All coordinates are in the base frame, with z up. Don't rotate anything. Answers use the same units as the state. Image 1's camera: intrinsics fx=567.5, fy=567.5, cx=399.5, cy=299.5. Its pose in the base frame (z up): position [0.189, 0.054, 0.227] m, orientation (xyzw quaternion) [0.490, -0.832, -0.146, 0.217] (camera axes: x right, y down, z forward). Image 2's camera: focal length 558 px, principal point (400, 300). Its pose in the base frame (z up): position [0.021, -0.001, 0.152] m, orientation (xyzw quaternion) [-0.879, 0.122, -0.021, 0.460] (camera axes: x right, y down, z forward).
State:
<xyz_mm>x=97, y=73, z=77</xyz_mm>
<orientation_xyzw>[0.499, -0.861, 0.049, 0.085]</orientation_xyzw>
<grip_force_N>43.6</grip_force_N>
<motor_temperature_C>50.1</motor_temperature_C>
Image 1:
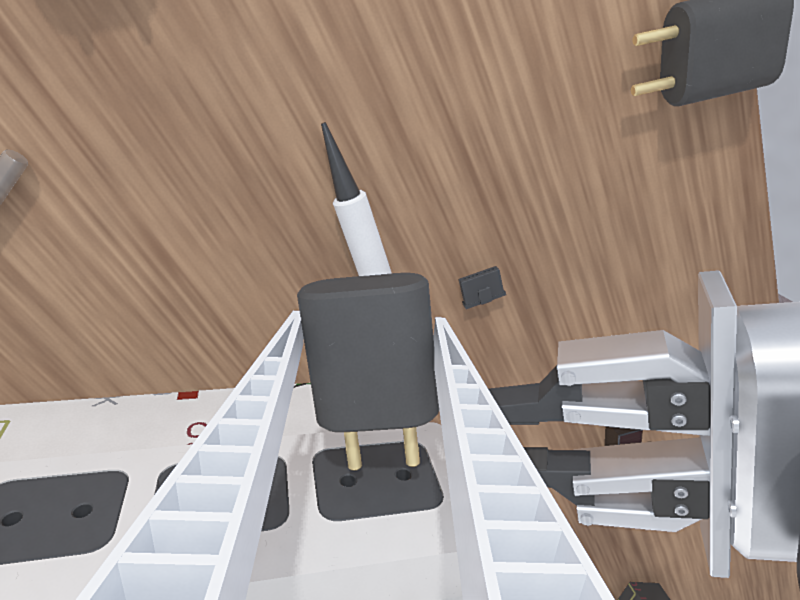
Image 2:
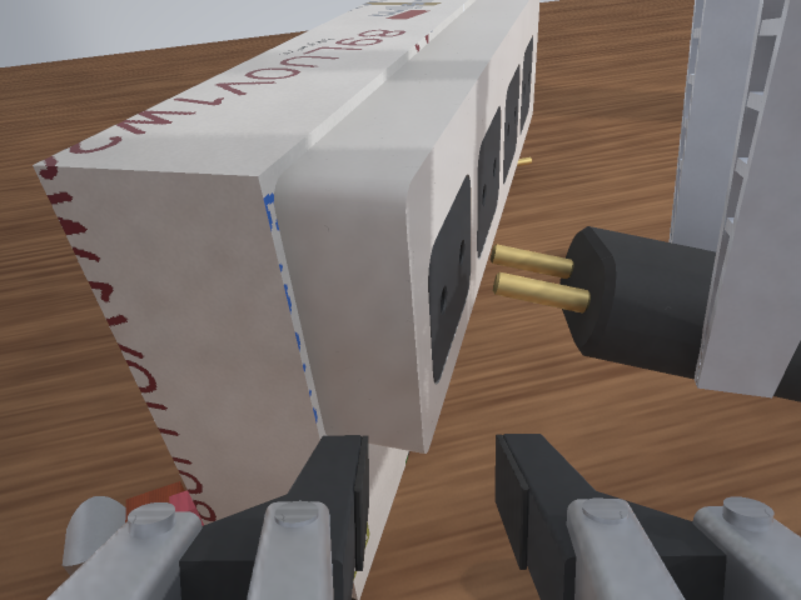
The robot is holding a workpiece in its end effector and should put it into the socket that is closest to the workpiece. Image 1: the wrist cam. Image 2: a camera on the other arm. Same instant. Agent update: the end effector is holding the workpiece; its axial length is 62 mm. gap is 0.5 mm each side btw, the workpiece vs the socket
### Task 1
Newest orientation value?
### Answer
[0.499, -0.861, 0.049, 0.085]
